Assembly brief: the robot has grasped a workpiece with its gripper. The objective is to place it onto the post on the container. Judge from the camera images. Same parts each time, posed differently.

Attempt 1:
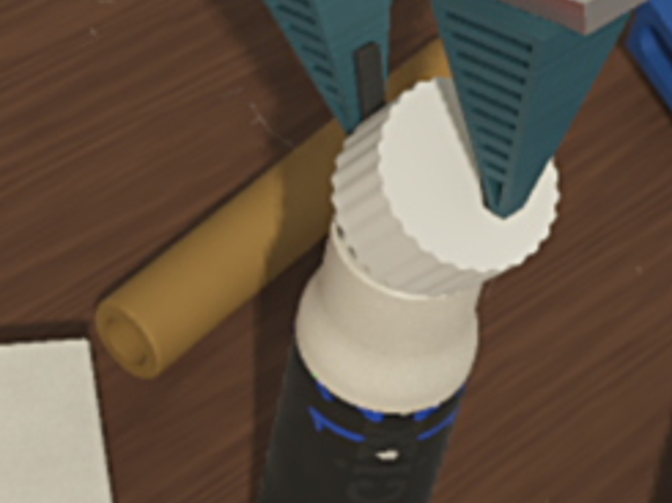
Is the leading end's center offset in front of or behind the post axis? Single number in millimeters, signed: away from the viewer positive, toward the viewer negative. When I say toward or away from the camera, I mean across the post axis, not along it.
0.0
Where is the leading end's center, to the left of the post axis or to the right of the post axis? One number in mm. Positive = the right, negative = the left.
0.0
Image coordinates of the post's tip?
[412, 232]
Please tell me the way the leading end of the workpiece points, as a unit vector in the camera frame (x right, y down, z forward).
[-0.39, 0.39, 0.84]

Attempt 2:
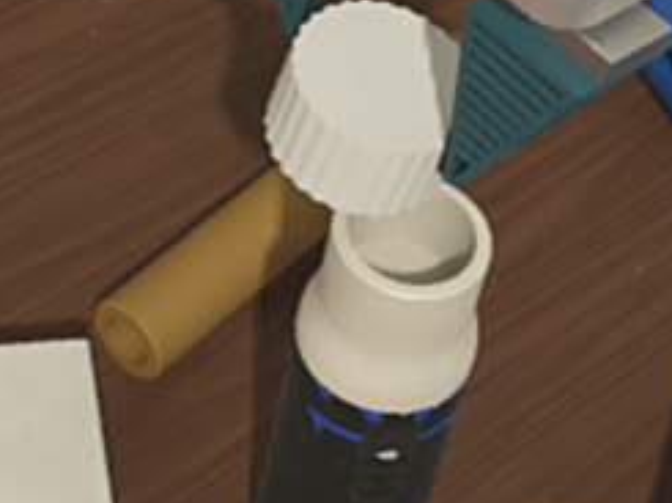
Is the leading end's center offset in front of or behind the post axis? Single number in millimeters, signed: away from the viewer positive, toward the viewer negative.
11.7
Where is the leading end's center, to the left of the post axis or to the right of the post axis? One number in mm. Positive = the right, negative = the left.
-13.2
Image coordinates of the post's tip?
[412, 232]
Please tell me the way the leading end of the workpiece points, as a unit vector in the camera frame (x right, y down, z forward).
[-0.25, 0.67, 0.70]

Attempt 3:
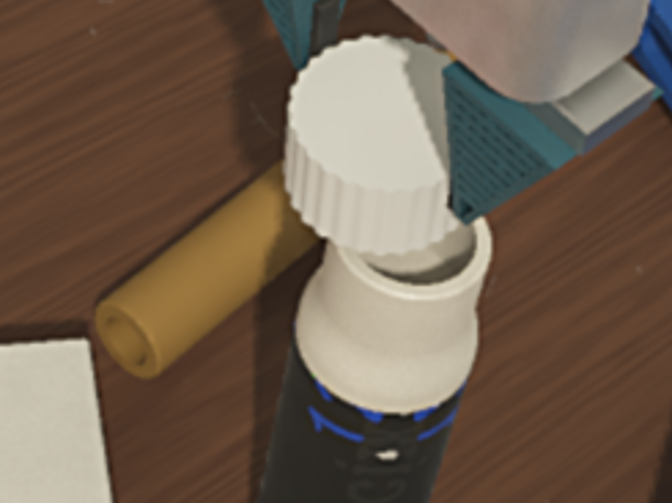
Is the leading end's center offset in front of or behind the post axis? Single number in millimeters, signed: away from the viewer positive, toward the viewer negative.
5.5
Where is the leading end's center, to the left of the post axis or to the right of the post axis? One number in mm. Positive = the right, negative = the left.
-7.8
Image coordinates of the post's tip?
[412, 232]
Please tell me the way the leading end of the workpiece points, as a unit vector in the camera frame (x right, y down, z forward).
[-0.04, 0.69, 0.72]

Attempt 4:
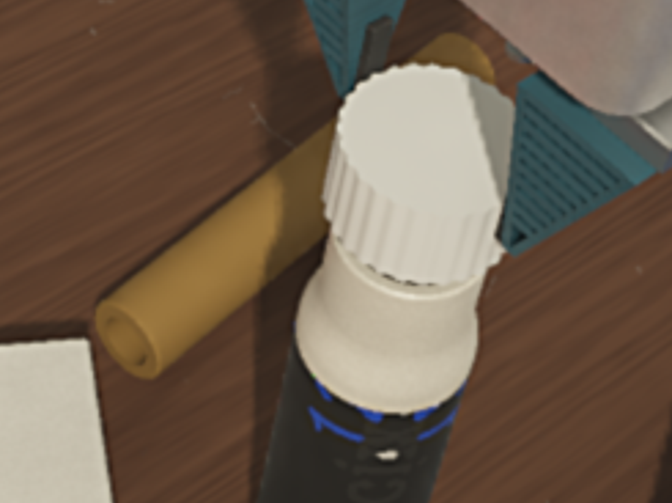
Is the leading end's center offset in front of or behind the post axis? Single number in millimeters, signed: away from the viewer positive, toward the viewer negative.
0.0
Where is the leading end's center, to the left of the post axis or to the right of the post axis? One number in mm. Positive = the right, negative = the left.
0.0
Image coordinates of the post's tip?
[412, 232]
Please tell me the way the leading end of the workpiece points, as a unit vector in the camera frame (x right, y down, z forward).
[-0.12, 0.73, 0.67]

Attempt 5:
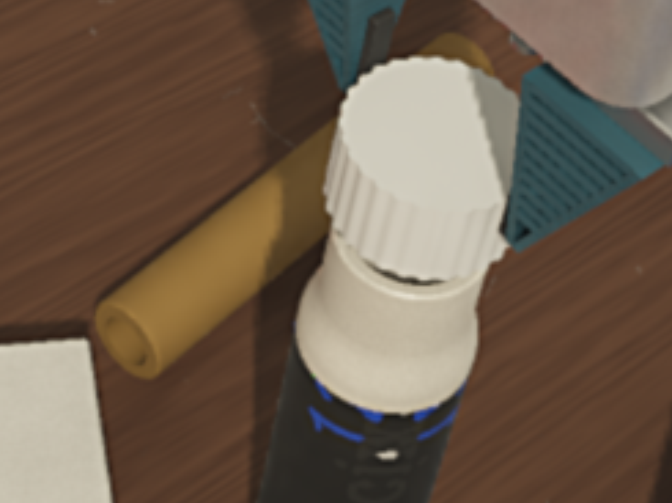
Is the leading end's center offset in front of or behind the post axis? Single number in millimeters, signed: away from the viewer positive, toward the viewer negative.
-2.2
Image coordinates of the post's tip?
[412, 232]
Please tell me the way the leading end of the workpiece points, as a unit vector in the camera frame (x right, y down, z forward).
[-0.12, 0.72, 0.68]

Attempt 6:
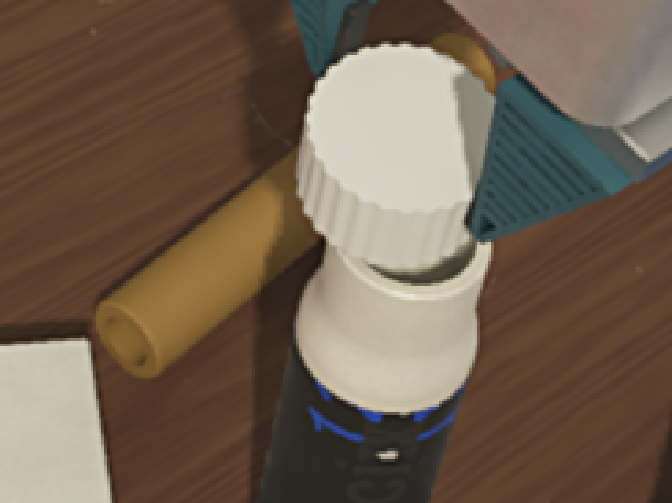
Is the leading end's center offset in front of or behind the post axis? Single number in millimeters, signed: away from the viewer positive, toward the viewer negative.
3.4
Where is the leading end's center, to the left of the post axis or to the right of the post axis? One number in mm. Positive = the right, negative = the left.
-5.5
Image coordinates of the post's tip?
[412, 232]
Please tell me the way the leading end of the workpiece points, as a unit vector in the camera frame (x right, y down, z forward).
[-0.09, 0.63, 0.77]

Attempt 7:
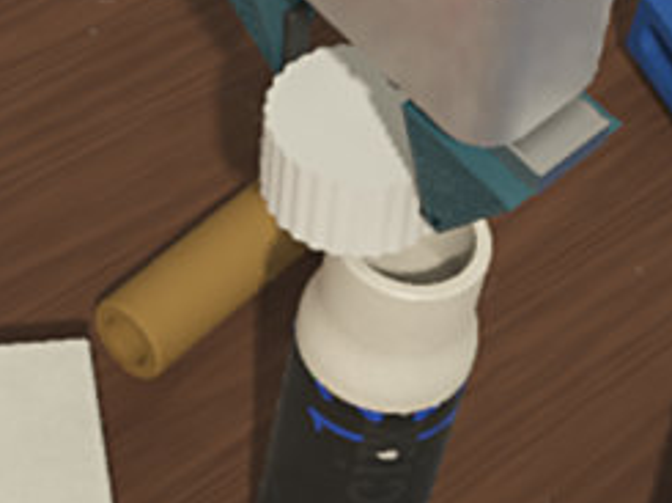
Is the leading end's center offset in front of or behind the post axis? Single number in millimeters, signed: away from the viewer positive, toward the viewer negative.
5.5
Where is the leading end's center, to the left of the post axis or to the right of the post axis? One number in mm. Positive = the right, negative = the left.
-11.6
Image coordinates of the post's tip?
[412, 232]
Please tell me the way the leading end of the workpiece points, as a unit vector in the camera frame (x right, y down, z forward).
[-0.05, 0.75, 0.66]

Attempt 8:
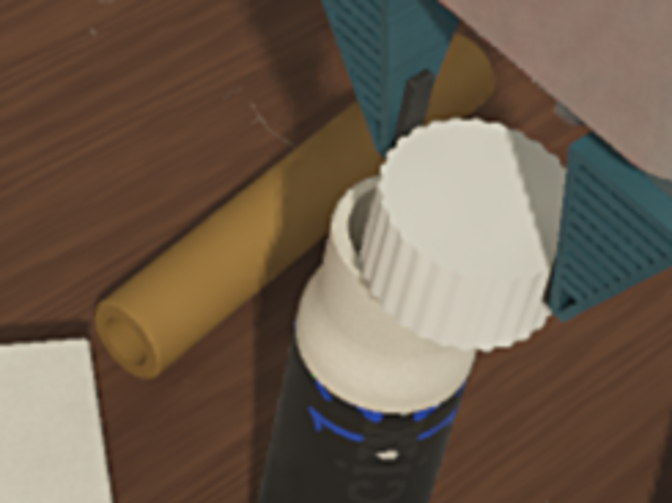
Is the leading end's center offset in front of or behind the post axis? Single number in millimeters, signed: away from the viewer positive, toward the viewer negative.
-13.0
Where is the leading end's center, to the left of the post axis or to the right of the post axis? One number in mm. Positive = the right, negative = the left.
9.1
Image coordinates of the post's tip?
[412, 232]
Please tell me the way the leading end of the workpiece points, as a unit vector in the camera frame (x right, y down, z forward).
[-0.14, 0.74, 0.66]
